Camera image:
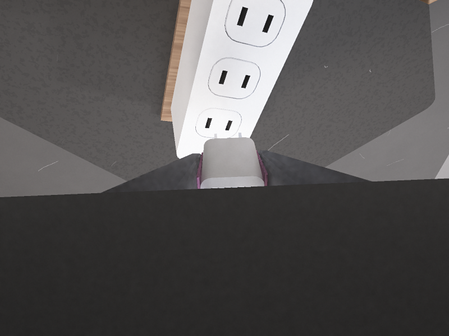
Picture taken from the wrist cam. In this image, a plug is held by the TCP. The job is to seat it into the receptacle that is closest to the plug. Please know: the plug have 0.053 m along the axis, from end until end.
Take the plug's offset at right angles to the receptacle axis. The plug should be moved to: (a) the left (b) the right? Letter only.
a
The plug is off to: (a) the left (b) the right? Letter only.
b
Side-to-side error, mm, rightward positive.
2 mm
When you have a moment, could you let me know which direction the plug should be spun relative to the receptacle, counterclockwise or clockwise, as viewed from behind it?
Clockwise
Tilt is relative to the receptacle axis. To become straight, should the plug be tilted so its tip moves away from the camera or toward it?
It should be tilted so its tip moves toward the camera.
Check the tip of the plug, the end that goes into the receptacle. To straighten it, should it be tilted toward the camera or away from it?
Toward the camera
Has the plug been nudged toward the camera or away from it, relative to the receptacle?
Toward it
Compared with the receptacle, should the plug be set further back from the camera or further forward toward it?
Further back
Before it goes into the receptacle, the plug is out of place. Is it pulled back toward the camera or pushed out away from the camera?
Pulled back
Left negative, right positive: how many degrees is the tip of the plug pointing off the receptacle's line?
7°
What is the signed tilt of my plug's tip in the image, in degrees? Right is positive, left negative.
7°
